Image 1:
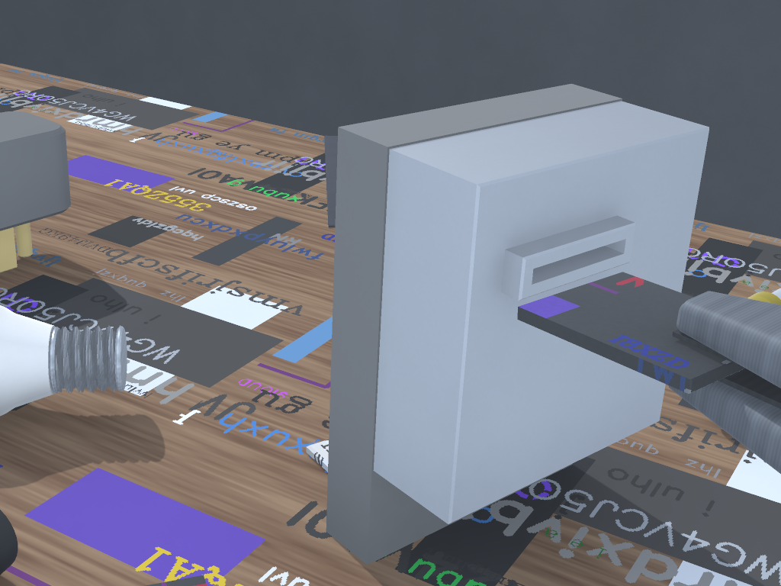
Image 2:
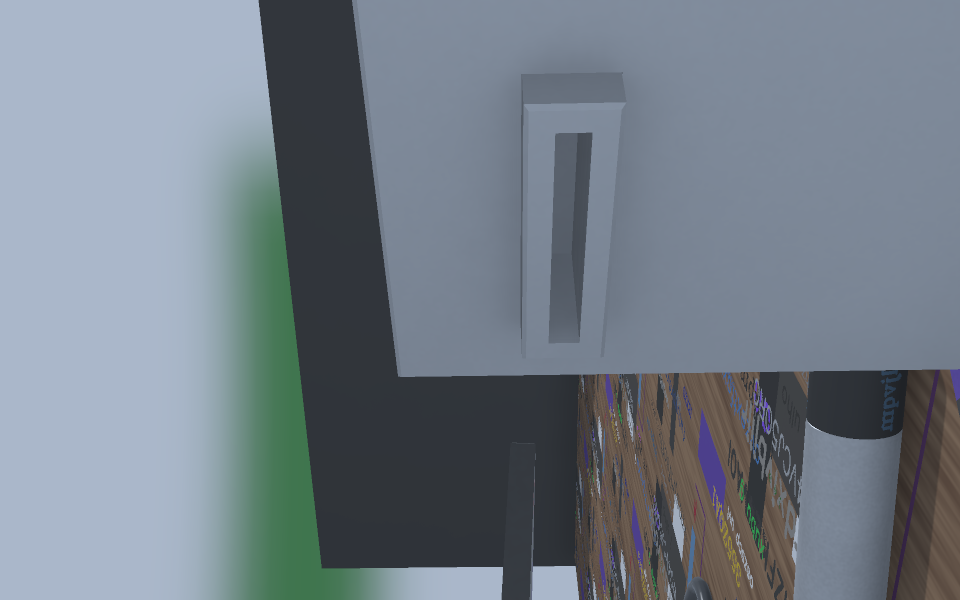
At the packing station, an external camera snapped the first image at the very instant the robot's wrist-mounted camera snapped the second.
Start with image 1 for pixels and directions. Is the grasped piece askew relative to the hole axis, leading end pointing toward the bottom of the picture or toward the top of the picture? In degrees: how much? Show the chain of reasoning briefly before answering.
Leading end at [571, 294]
10 mm back along its center line: [620, 313]
If it were straight, that would be at [620, 317]
The difference has a component of 3.2 px toward the top of the picture
At about 6.64 px/mm, that's 3.2 / 6.64 = 0.5 mm
Its back end leans asin(0.5 / 10) = 3° that way, so its leading end points toward the bottom of the picture
So: Down, 3 degrees
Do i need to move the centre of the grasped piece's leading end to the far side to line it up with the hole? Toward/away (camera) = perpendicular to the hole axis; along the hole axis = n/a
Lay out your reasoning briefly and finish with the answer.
Image 1: leading end at [571, 294], hole at [580, 260]
Image 2: leading end at [522, 518], hole at [568, 248]
Let g be the gap along the axis, d the offset away from image 1's camera, and s the offset downward in image 1
s ≈ 5.7 mm
In image 1 it looks 0.8 mm out along the axis: 0.82 g + 0.58 d - 0.01 s = 0.8
In image 2 it looks 24.4 mm out along the axis: 0.68 g - 0.61 d + 0.41 s = 24.4
Solving: g = 14.9 mm, d = -19.6 mm
So: Yes
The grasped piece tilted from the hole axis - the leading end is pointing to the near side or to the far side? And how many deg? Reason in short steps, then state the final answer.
Leading end at [571, 294]
10 mm back along its center line: [620, 313]
If it were straight, that would be at [620, 317]
The difference has a component of 1.8 px to the near side
At about 3.6 px/mm, that's 1.8 / 3.6 = 0.5 mm
Its back end leans asin(0.5 / 10) = 3° that way, so its leading end points to the far side
So: Far side, 3 degrees
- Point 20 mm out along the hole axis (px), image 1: [671, 300]
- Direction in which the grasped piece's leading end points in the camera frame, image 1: [-0.63, -0.29, 0.72]
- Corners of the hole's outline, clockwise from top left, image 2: [555, 133], [592, 132], [579, 342], [548, 343]
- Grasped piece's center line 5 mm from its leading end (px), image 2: [520, 567]
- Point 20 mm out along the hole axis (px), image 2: [583, 427]
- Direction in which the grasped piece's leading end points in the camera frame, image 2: [0.07, -0.72, 0.69]
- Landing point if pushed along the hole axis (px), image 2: [518, 394]
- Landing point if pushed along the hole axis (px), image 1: [503, 263]
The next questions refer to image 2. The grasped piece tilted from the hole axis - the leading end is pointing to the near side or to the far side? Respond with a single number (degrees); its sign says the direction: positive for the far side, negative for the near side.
-1
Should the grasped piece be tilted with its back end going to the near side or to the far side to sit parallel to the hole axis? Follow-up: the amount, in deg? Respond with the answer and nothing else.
Near side, 1 degree
